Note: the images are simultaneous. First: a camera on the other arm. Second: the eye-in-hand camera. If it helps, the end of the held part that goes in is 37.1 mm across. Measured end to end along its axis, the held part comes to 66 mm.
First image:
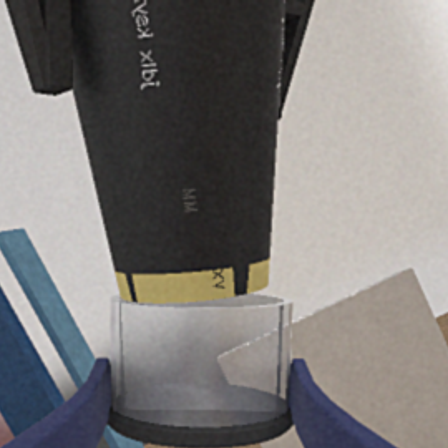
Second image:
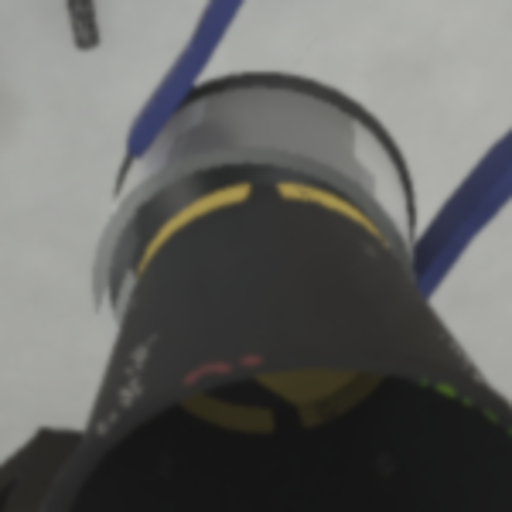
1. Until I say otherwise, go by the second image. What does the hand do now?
Swing the held part's tail end 6.7° to the left, pivoting on its tip. Move the held part 2.3 mm to the left. Then slide it straight in.
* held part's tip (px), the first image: (194, 289)
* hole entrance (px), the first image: (201, 298)
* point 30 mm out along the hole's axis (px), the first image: (203, 174)
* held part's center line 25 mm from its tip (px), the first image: (185, 185)
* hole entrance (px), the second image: (252, 294)
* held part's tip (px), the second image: (268, 301)
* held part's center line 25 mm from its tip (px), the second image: (281, 388)
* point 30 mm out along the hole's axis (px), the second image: (237, 399)
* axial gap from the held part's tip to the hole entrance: 2.3 mm
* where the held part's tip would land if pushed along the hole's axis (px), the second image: (268, 294)
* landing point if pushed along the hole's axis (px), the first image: (194, 298)
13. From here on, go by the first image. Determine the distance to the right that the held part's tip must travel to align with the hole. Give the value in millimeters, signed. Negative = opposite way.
1.9
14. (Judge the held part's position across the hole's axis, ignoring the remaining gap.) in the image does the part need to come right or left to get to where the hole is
right
